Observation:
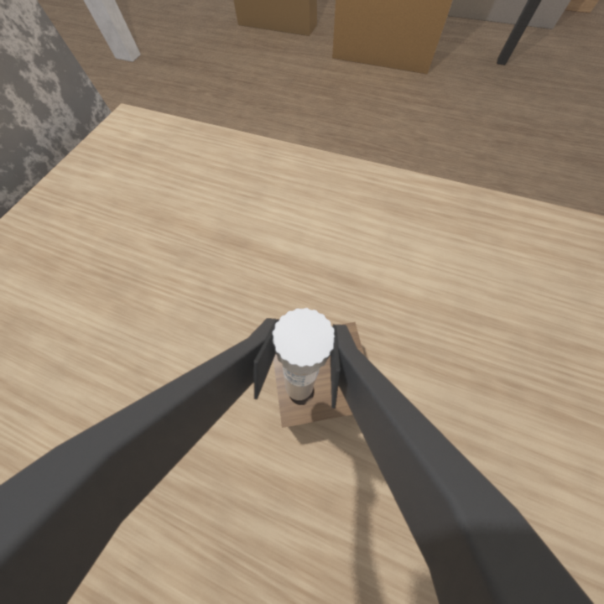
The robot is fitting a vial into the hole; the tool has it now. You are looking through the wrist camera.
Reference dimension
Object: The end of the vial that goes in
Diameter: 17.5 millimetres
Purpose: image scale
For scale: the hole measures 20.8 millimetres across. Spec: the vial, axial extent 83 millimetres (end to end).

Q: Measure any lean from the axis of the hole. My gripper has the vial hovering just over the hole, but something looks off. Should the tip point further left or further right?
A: Further right.

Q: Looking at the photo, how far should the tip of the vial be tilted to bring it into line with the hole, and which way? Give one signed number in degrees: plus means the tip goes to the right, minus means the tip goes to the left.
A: 4°

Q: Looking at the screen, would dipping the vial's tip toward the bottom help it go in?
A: No

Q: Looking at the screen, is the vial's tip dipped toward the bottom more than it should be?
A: Yes
